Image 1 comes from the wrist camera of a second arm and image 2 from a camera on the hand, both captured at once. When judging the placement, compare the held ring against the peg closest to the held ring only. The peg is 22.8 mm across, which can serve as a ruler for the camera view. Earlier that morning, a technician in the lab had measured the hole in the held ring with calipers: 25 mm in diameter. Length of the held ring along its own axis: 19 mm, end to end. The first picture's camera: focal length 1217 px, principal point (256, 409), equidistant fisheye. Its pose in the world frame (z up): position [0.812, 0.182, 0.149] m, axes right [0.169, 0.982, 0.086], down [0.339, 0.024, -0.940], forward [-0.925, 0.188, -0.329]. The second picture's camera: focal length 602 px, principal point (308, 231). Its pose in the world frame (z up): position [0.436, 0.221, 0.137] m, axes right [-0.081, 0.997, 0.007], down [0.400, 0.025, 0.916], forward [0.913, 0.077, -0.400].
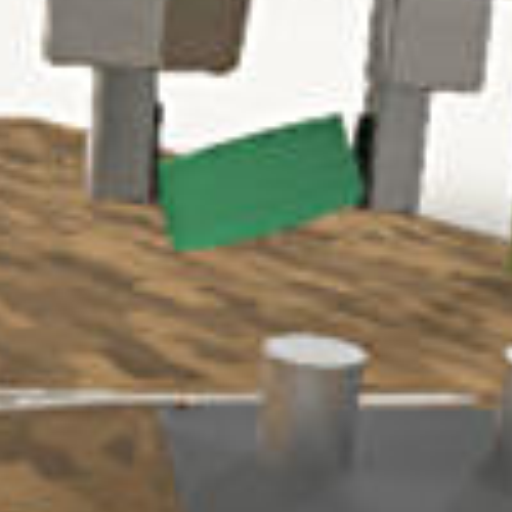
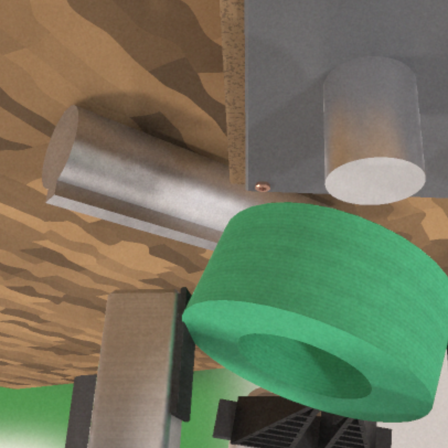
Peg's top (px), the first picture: (315, 350)
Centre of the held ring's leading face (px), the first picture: (268, 220)
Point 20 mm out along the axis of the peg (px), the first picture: (324, 264)
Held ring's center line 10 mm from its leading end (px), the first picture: (256, 178)
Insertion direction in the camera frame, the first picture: [-0.09, 0.94, 0.33]
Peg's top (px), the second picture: (375, 182)
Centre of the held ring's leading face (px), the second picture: (336, 276)
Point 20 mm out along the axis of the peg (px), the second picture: (379, 265)
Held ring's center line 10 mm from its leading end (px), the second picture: (319, 322)
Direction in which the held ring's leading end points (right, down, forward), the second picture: [0.32, -0.80, 0.50]
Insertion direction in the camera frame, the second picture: [-0.01, -0.92, 0.40]
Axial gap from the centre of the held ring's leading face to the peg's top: 26.9 mm
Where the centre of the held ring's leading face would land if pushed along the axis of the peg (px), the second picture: (332, 154)
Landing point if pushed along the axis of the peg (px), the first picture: (257, 333)
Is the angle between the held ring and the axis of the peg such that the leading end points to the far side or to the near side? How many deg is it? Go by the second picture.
10 deg to the far side
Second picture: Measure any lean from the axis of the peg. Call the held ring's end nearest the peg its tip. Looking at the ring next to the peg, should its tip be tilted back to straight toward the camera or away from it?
Its tip should be tilted back toward the camera.
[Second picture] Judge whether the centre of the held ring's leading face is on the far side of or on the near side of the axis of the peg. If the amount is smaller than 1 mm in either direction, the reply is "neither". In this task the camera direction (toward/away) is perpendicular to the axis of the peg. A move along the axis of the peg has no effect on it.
Near side
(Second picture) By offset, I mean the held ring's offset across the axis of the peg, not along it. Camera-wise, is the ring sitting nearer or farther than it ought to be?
nearer
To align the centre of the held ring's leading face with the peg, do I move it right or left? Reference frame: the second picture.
Right
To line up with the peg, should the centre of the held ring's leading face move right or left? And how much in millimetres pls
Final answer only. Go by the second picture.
8.9 mm right
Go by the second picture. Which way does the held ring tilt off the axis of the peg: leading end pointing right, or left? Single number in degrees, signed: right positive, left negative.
+19
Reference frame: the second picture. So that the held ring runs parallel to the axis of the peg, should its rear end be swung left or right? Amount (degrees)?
19 deg right
